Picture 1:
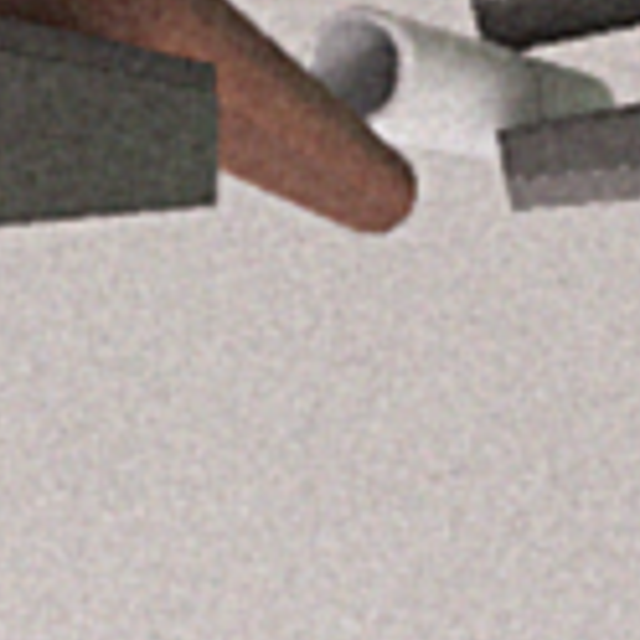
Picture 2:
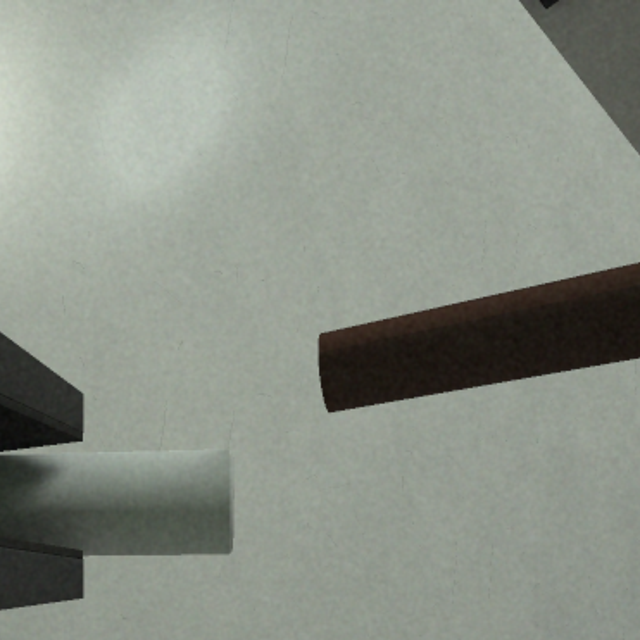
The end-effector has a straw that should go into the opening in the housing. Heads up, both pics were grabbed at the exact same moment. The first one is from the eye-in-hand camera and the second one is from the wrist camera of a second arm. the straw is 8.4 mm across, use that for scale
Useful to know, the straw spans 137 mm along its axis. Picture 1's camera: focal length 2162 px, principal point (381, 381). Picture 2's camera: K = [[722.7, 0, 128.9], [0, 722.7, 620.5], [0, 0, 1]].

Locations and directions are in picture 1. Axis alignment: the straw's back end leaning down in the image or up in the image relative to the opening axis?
up
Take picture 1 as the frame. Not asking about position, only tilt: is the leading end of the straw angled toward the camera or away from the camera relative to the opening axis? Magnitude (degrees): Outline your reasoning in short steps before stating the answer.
Leading end at (372, 189)
50 mm back along its center line: (282, 131)
If it were straight, that would be at (46, 145)
The difference has a component of 206.5 px toward the camera
At about 12.68 px/mm, that's 206.5 / 12.68 = 16.3 mm
Its back end leans asin(16.3 / 50) = 19° that way, so its leading end points away from the camera
Answer: away, 19 degrees
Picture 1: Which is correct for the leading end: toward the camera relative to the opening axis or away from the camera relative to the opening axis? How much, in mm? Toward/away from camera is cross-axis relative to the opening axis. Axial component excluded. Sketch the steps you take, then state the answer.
Picture 1: leading end at (372, 189), opening at (355, 69)
Picture 2: leading end at (325, 373), opening at (232, 502)
Let g be the gap along the axis, d the offset away from picture 1's camera, and s the offset downward in picture 1
s ≈ 10.5 mm
In picture 1 it looks -3.9 mm out along the axis: 0.46 g + 0.88 d - 0.05 s = -3.9
In picture 2 it looks 10.0 mm out along the axis: 1.0 g - 0.03 d - 0.02 s = 10.0
Solving: g = 9.9 mm, d = -9.0 mm
Answer: toward, 9.0 mm
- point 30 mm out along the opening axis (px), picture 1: (190, 28)
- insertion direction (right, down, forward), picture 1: [0.44, -0.02, 0.90]
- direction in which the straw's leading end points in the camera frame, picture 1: [0.11, -0.01, 0.99]
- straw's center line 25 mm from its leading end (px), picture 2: (595, 319)
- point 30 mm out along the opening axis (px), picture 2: (502, 498)
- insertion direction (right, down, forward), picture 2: [-0.99, 0.00, 0.10]
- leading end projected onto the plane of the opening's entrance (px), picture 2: (233, 376)
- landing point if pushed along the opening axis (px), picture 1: (419, 195)
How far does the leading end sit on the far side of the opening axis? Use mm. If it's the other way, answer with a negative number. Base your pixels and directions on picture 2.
-0.8
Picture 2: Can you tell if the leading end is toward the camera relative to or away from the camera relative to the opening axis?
toward
